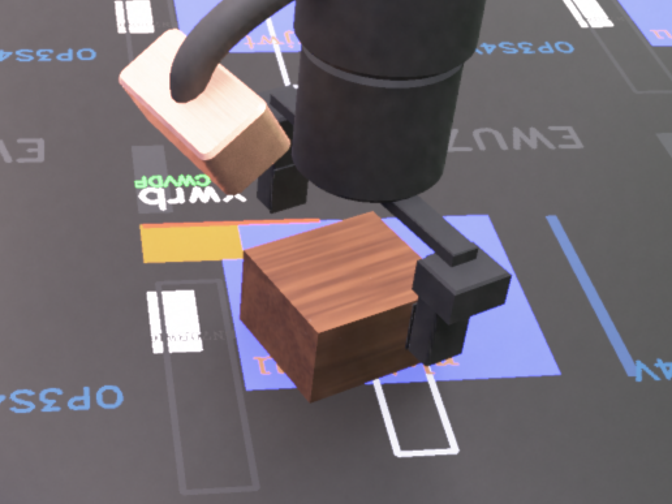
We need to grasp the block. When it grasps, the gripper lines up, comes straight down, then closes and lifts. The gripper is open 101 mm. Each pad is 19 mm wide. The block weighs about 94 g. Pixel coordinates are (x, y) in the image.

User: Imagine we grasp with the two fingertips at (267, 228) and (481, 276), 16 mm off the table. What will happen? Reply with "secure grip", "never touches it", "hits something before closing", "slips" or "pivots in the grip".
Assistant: slips
